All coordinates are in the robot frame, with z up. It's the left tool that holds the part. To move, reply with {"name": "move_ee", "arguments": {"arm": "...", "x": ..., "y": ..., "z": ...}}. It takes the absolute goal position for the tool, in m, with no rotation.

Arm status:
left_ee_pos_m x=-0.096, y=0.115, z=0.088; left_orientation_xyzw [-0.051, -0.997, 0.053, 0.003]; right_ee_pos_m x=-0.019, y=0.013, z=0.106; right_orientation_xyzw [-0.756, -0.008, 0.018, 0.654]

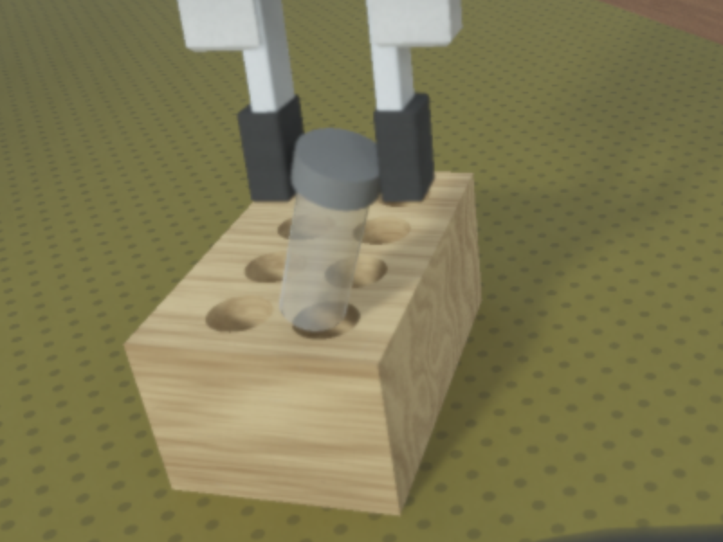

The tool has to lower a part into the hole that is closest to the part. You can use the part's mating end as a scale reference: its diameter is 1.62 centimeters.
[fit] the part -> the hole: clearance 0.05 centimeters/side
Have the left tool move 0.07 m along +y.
{"name": "move_ee", "arguments": {"arm": "left", "x": -0.096, "y": 0.185, "z": 0.088}}

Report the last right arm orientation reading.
[-0.756, -0.008, 0.018, 0.654]
